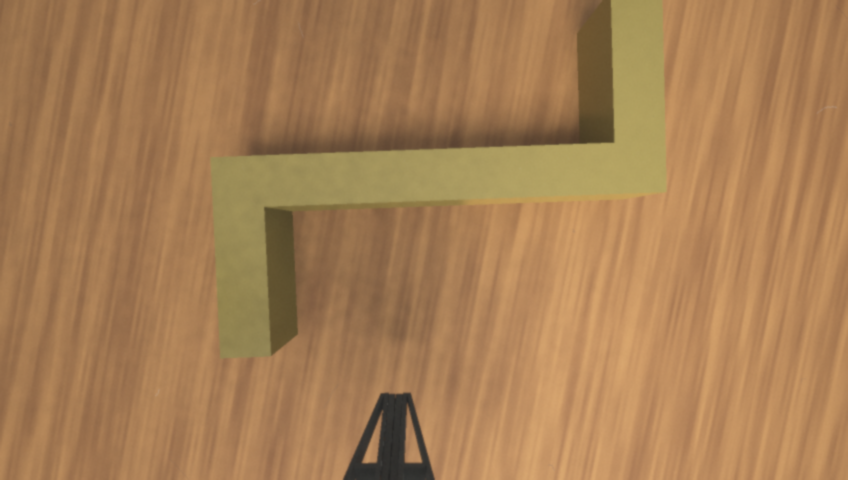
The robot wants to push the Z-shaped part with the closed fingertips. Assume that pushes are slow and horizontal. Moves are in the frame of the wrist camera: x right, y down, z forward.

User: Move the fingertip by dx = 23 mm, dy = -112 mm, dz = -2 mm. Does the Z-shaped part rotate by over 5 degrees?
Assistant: No.
